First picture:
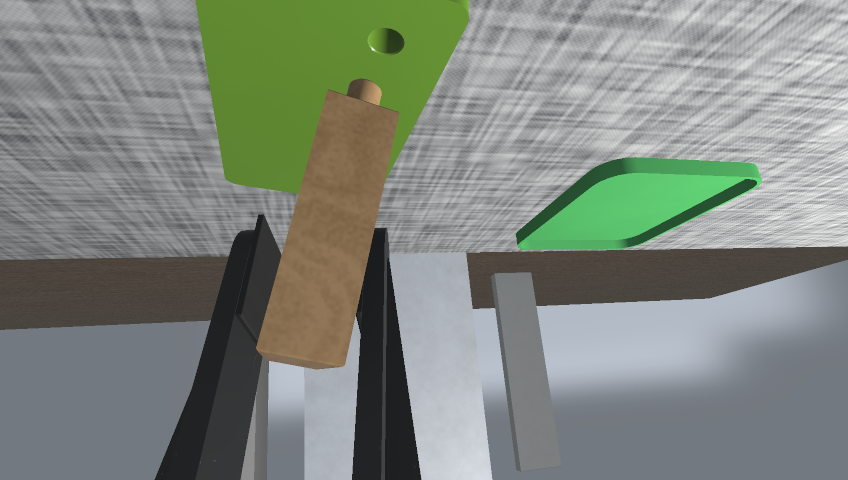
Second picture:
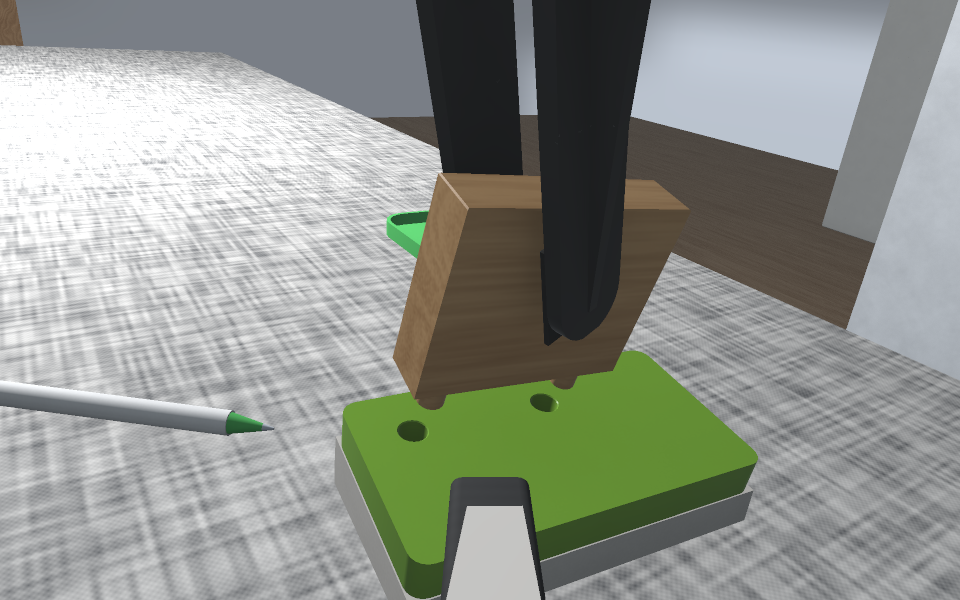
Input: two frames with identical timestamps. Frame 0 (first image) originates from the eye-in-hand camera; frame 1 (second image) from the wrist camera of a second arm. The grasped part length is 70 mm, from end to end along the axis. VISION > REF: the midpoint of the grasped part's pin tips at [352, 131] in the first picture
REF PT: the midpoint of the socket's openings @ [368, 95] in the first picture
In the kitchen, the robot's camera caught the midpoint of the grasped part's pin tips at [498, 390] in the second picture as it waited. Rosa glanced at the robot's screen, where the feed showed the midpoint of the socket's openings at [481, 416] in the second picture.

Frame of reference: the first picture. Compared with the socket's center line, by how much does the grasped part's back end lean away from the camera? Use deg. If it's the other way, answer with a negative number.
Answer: 3
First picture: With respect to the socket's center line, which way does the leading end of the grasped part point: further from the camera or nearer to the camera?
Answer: Nearer
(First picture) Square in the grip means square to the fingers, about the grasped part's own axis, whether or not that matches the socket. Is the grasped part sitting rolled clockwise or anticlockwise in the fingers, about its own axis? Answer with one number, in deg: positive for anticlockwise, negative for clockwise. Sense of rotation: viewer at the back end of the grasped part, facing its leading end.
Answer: -16
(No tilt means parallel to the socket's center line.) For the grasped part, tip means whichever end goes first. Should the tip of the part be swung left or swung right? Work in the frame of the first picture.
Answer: It should be swung left.
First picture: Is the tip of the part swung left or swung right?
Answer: It's swung right.
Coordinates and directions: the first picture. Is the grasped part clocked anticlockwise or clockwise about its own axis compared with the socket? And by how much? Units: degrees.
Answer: Anticlockwise, 1 deg
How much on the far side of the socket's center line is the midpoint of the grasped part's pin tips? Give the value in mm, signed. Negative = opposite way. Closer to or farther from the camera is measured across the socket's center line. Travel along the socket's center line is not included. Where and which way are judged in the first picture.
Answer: 1.6
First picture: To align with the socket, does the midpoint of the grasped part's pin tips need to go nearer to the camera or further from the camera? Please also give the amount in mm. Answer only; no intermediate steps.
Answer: Nearer, 1.6 mm
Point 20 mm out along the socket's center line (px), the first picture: [364, 151]
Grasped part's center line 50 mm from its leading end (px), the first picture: [313, 289]
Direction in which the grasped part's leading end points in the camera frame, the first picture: [0.17, -0.94, 0.31]
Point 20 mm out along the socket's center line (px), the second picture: [490, 365]
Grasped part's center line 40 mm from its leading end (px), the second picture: [537, 286]
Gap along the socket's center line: 12.5 mm
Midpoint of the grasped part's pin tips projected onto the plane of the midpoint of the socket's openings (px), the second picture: [492, 421]
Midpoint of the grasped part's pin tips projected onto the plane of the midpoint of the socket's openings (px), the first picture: [355, 97]
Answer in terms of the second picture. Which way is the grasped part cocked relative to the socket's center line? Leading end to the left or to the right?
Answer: Left
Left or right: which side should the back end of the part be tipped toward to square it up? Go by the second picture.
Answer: Left
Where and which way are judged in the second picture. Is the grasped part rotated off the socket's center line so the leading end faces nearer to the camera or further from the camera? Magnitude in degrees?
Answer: Further, 4 deg
